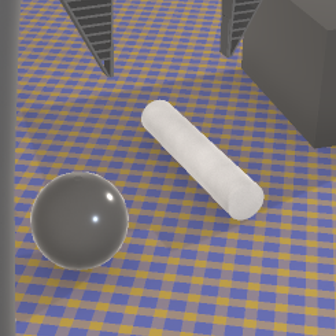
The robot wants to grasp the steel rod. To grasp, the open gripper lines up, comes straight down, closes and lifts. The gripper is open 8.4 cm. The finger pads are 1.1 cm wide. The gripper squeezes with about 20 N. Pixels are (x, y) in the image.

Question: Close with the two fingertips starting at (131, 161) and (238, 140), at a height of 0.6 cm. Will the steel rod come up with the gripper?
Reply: Yes
